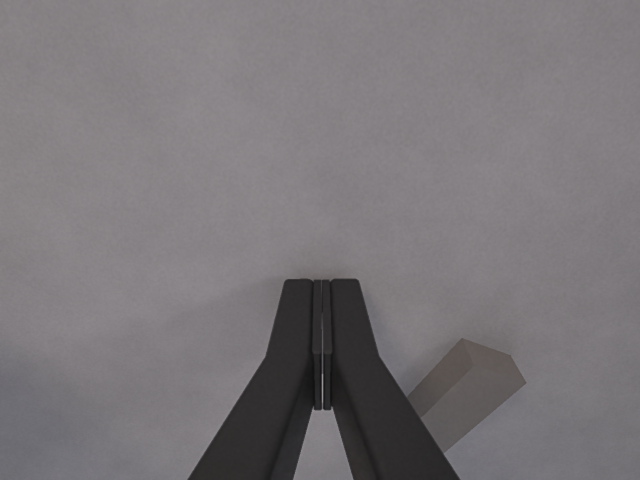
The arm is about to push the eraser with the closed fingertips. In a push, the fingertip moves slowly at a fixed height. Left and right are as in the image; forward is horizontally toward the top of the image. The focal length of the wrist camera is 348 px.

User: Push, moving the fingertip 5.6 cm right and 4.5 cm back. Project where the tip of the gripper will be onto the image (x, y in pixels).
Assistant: [470, 396]

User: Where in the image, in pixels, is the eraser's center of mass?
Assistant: [447, 403]

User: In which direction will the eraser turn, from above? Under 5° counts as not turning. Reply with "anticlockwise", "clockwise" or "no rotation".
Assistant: clockwise

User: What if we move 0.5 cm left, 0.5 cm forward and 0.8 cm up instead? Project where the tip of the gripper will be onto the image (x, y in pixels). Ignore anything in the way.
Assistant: [306, 312]

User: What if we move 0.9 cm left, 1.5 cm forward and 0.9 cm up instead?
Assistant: [286, 286]

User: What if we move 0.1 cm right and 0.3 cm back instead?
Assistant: [323, 315]

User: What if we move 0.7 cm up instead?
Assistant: [322, 322]
